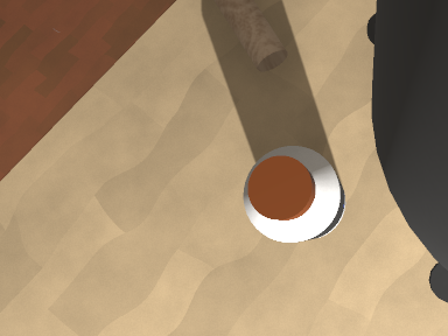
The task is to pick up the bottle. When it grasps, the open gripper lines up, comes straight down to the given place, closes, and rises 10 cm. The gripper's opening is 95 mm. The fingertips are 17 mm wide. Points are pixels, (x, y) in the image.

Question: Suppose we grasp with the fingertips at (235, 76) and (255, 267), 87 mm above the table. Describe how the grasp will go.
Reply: It slips out of the fingers as they lift.
